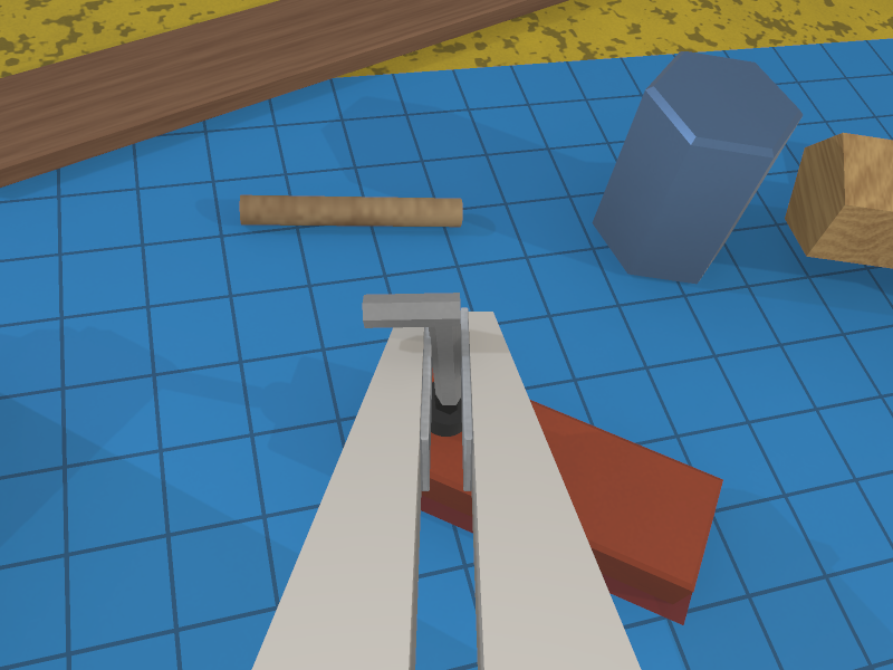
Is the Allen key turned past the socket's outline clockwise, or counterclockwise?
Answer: counterclockwise

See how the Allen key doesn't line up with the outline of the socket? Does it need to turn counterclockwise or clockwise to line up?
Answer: clockwise

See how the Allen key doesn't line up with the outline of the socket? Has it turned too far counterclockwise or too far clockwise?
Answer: counterclockwise

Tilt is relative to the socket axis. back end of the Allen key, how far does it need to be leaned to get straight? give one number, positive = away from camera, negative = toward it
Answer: +4°

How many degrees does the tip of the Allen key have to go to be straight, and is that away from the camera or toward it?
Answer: 4°, toward the camera

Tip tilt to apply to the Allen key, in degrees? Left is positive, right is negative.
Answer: +6°

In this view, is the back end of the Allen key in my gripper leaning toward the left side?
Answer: Yes

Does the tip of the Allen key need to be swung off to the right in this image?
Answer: No.
